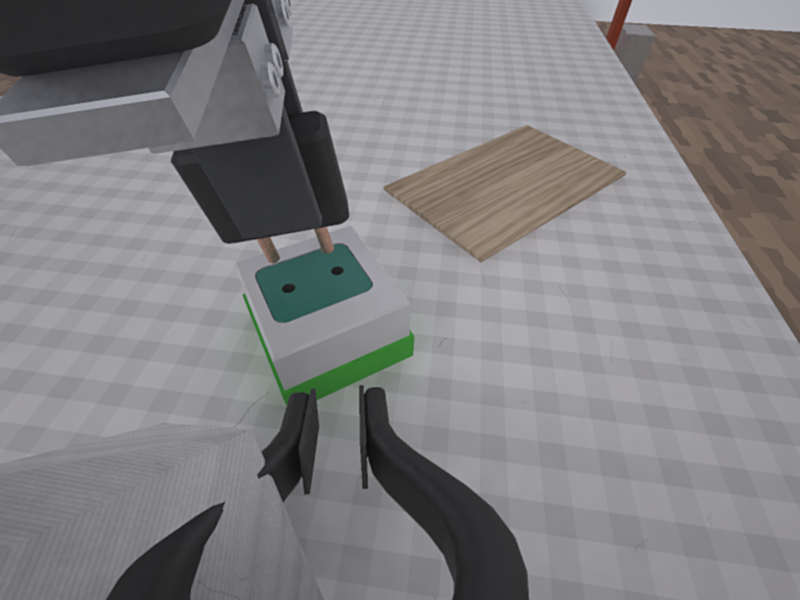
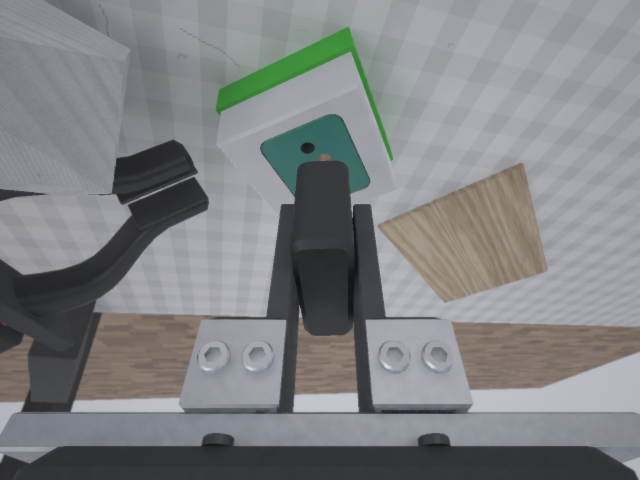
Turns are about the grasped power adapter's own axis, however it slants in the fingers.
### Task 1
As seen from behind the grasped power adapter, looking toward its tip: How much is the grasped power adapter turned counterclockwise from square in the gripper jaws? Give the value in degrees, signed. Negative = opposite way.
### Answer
3

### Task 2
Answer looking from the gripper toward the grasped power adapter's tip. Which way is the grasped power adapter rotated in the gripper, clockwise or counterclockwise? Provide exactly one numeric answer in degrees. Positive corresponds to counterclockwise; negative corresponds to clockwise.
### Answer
3
